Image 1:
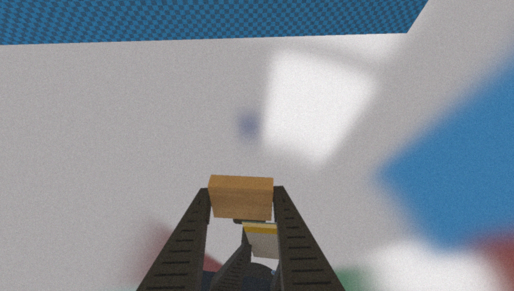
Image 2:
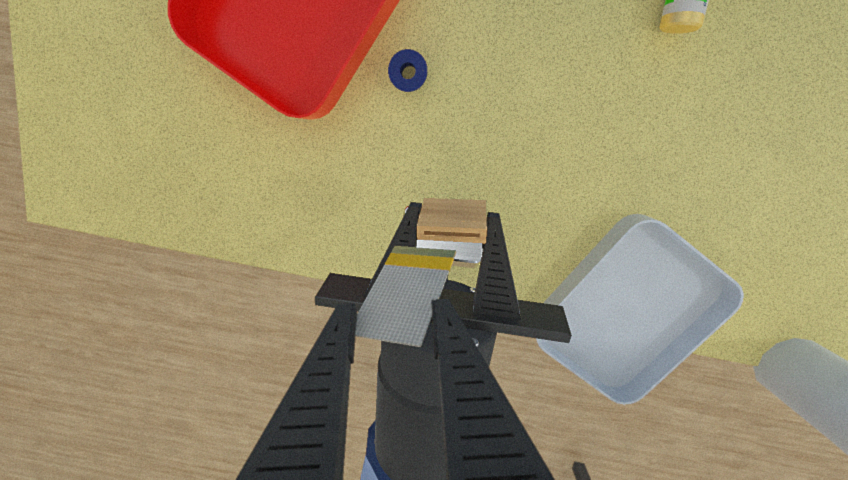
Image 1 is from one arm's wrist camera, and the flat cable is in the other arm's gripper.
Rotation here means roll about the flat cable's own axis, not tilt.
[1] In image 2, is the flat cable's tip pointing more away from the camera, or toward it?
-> away
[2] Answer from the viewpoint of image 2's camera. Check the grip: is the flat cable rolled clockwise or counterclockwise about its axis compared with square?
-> counterclockwise
